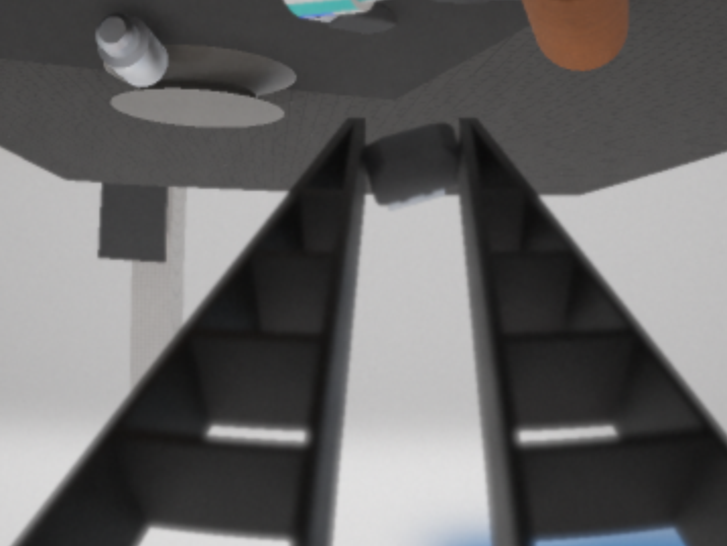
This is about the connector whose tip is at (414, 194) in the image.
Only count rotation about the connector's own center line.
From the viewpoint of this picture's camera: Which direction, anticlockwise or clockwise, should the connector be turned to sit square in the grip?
Clockwise
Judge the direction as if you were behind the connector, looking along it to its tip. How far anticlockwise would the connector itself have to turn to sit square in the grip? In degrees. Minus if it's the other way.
-16
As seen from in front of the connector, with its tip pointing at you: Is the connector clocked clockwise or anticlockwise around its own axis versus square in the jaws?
Clockwise
